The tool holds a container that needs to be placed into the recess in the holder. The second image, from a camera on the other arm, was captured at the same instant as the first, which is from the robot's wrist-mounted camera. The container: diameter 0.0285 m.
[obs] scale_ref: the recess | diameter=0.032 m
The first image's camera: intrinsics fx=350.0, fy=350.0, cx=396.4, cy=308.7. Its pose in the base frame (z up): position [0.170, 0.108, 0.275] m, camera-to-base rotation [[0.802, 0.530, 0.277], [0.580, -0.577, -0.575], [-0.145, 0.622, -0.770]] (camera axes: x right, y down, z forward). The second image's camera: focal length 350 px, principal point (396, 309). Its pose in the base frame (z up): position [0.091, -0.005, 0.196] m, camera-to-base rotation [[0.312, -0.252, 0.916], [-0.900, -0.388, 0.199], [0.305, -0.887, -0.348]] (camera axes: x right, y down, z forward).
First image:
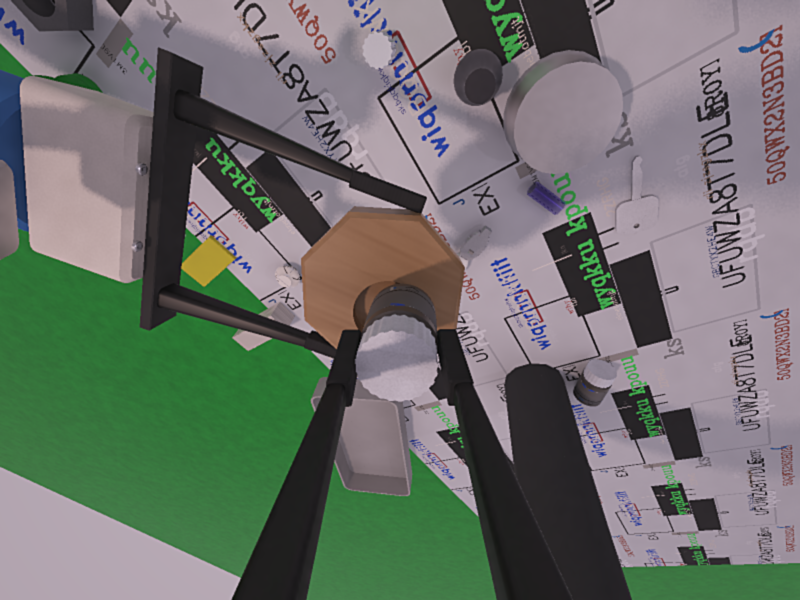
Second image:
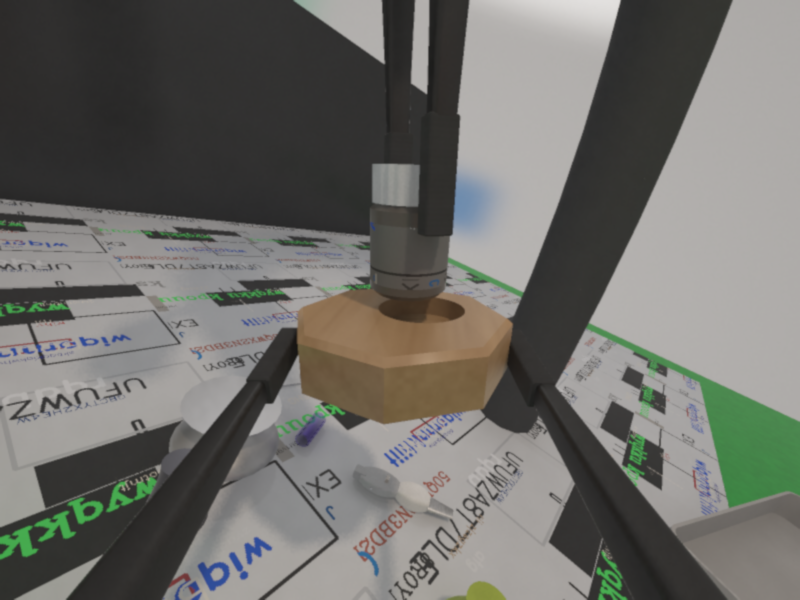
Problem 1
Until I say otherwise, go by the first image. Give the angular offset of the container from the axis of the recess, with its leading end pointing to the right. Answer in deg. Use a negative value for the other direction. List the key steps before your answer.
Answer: Leading end at (402, 312)
30 mm back along its center line: (398, 346)
If it were straight, that would be at (403, 347)
The difference has a component of 5.2 px to the left
At about 2.77 px/mm, that's 5.2 / 2.77 = 1.9 mm
Its rear end leans asin(1.9 / 30) = 4° that way, so its leading end points to the right
=> 4
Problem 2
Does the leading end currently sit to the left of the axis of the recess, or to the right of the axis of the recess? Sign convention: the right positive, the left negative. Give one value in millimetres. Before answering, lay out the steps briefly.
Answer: Leading end at (402, 312), recess at (387, 314)
Gap along the axis ≈ 5.4 mm
Pushed straight in, it lands at (402, 307)
Its miss has a component of 14.7 px to the right
Scale that way ≈ 2.2 px/mm
Offset = 14.7 / 2.2 = 6.7 mm
=> 6.7
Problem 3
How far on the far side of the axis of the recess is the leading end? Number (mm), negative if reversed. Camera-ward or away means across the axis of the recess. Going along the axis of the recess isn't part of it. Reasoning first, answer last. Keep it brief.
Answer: The first image: leading end at (402, 312), recess at (387, 314)
The second image: leading end at (407, 290), recess at (421, 308)
Let g be the gap along the axis, d the offset away from the first image's camera, and s the offset to the right in the first image
s ≈ 6.7 mm
In the first image it looks -1.0 mm out along the axis: 0.42 g + 0.91 d - 0.05 s = -1.0
In the second image it looks 6.7 mm out along the axis: 0.95 g + 0.12 d + 0.29 s = 6.7
Solving: g = 5.4 mm, d = -3.2 mm
=> -3.2
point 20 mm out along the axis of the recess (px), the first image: (386, 334)
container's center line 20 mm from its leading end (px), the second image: (409, 237)
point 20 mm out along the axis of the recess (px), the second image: (423, 254)
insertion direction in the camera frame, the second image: [-0.02, 0.95, 0.31]
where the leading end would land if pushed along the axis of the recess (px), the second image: (407, 303)
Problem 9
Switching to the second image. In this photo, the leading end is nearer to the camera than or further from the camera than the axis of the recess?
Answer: further
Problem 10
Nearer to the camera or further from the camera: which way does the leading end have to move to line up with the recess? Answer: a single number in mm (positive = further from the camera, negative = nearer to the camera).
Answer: -5.1
